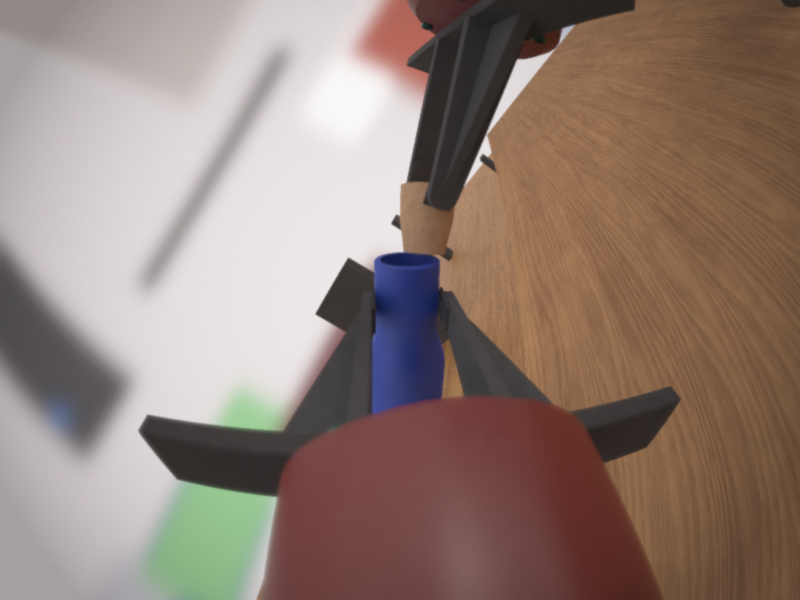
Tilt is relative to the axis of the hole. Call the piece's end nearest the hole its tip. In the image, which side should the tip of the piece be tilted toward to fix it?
Right

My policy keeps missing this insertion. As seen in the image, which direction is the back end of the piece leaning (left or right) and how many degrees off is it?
Right, 3.9 degrees

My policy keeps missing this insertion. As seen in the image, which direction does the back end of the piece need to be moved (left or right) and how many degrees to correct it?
Left, 3.9 degrees

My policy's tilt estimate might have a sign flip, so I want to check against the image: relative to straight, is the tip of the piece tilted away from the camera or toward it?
The tip is tilted toward the camera.

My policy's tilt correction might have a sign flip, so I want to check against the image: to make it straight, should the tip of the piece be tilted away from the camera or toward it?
The tip should be tilted away from the camera.

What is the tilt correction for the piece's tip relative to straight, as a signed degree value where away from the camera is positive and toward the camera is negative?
+11.0°

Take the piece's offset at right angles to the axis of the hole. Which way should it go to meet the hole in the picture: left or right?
Left

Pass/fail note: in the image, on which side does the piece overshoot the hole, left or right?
Right

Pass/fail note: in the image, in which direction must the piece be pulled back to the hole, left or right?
Left
